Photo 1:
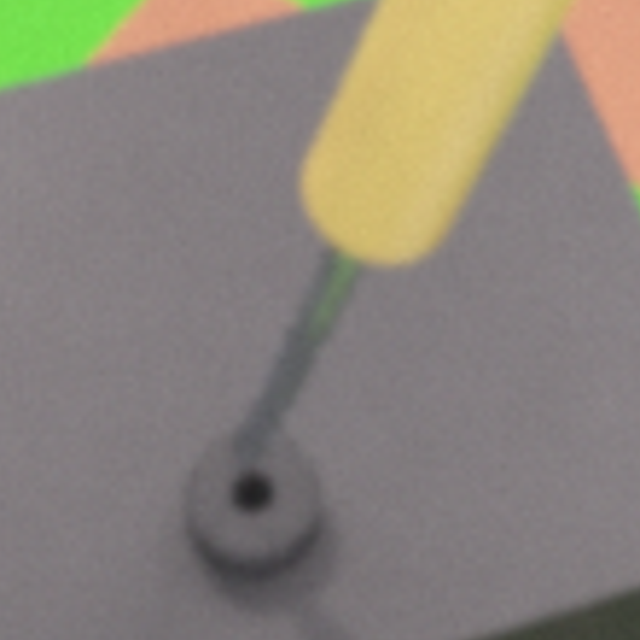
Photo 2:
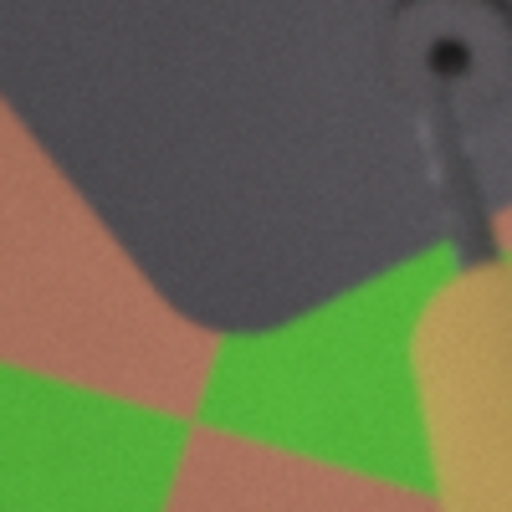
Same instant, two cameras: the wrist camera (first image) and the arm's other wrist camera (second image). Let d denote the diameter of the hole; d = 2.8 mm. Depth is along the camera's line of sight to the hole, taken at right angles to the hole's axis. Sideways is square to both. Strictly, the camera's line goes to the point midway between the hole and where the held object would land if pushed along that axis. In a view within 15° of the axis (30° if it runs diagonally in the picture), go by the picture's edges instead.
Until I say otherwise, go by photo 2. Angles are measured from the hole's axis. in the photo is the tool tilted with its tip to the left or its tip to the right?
left

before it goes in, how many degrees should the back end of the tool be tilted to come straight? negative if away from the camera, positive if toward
-9°

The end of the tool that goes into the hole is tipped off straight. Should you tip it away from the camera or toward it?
toward

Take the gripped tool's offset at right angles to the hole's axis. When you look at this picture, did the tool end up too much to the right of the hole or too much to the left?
left
